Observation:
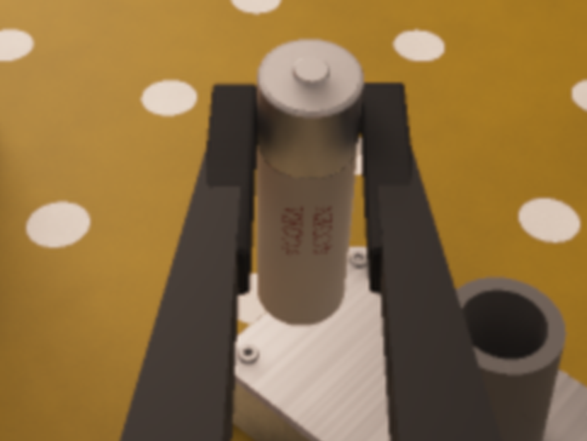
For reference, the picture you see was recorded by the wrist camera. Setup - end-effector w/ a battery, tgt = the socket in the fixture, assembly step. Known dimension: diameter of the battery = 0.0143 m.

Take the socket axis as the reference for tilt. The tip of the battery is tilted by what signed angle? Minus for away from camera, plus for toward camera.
-8°
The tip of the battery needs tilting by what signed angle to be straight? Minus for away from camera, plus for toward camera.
+8°
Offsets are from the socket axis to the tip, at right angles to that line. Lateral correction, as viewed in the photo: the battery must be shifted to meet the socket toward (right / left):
Right
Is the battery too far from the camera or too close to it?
Too close to the camera, by 8 mm.
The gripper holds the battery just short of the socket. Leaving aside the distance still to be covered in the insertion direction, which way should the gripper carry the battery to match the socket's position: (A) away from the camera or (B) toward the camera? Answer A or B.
A
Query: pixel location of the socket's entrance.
(504, 323)
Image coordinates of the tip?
(300, 288)
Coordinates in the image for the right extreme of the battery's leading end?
(344, 295)
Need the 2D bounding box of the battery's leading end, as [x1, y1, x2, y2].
[256, 252, 344, 327]
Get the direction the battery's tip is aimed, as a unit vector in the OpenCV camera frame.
[-0.04, 0.74, 0.67]
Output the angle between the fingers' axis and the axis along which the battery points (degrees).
81°
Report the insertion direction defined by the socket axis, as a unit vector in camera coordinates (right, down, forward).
[-0.04, 0.83, 0.55]
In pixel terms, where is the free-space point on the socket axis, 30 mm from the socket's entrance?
(527, 193)
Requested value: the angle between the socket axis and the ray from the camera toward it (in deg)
42°
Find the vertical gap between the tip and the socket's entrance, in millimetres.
11 mm
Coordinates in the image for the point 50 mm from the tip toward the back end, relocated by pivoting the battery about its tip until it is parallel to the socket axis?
(311, 39)
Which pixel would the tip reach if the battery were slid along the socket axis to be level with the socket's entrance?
(299, 333)
